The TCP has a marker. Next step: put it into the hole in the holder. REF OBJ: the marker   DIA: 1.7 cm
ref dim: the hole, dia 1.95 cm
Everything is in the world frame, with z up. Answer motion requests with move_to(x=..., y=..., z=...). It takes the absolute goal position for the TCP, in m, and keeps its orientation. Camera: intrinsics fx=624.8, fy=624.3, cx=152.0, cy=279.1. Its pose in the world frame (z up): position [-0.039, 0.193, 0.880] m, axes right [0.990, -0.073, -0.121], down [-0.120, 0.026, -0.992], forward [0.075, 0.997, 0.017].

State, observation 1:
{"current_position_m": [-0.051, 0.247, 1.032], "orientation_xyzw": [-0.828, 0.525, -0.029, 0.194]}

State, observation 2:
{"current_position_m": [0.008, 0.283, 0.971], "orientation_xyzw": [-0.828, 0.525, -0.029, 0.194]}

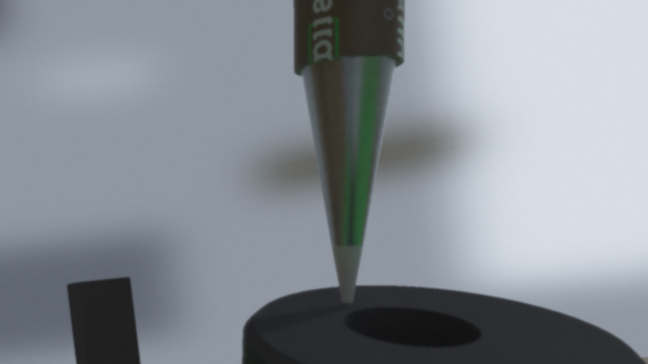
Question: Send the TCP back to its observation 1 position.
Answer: move_to(x=-0.051, y=0.247, z=1.032)
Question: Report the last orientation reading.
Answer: [-0.828, 0.525, -0.029, 0.194]
